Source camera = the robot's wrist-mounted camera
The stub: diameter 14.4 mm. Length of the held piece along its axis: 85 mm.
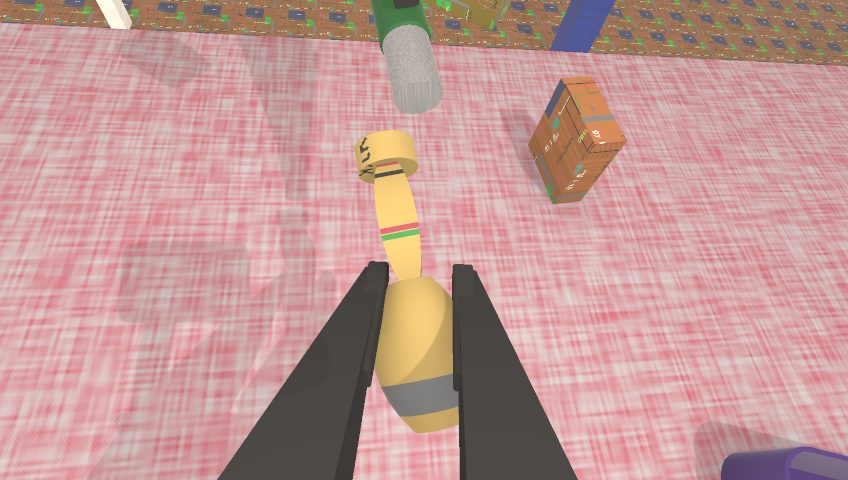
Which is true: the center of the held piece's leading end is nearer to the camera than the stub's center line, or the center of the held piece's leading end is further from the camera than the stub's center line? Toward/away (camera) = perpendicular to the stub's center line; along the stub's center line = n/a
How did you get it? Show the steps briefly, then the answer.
Leading end at (383, 144), stub at (418, 98)
Gap along the axis ≈ 3.2 mm
Pushed straight on, it lands at (382, 136)
Its miss has a component of 29.3 px further from the camera
Scale that way ≈ 1.96 px/mm
Offset = 29.3 / 1.96 = 14.9 mm
Answer: Further
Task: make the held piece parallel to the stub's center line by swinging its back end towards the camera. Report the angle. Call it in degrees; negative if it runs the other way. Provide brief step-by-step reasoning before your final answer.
Leading end at (383, 144)
50 mm back along its center line: (413, 299)
If it were straight, that would be at (413, 296)
The difference has a component of 3.6 px further from the camera
At about 0.77 px/mm, that's 3.6 / 0.77 = 4.7 mm
Its back end leans asin(4.7 / 50) = 5° that way, so its leading end points nearer to the camera
Answer: 5
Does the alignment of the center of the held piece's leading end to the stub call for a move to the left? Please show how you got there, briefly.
Leading end at (383, 144), stub at (418, 98)
Gap along the axis ≈ 3.2 mm
Pushed straight on, it lands at (382, 136)
Its miss has a component of 43.9 px to the left
Scale that way ≈ 3.29 px/mm
Offset = 43.9 / 3.29 = 13.3 mm
Answer: No
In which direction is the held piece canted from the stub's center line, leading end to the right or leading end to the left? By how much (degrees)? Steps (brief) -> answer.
Leading end at (383, 144)
50 mm back along its center line: (413, 299)
If it were straight, that would be at (413, 296)
The difference has a component of 1.6 px to the left
At about 3.51 px/mm, that's 1.6 / 3.51 = 0.5 mm
Its back end leans asin(0.5 / 50) = 1° that way, so its leading end points to the right
Answer: 1 degree right
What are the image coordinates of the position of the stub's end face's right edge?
(443, 92)
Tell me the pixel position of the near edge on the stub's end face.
(416, 81)
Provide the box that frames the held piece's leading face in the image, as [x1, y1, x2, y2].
[354, 129, 412, 158]
